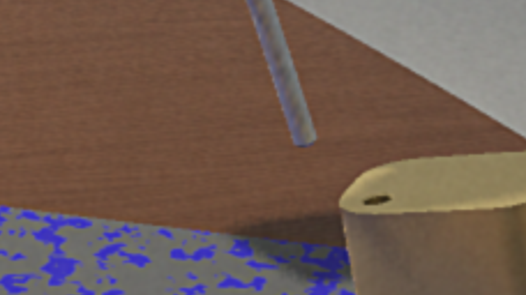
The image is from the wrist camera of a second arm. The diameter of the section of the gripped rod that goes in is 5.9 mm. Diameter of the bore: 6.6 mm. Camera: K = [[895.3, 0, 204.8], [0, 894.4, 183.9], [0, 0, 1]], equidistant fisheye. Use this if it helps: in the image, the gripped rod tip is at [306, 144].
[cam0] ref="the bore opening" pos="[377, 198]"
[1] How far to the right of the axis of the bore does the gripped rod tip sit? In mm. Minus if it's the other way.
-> -14.1
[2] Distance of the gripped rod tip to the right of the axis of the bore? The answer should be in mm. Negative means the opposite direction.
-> -14.1
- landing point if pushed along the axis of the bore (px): [313, 178]
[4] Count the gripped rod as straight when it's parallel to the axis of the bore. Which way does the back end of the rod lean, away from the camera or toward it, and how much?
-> Toward the camera, 4.3 degrees.
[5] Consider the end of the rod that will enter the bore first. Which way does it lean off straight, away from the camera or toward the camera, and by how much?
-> Away from the camera, 4.3°
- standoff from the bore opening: 9.1 mm
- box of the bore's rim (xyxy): [363, 193, 391, 204]
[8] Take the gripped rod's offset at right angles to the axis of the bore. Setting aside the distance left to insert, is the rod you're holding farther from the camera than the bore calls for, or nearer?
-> Farther
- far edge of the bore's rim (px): [375, 194]
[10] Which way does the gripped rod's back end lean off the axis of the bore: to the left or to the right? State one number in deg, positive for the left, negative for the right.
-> 6.0
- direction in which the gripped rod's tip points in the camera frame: [0.33, 0.89, 0.33]
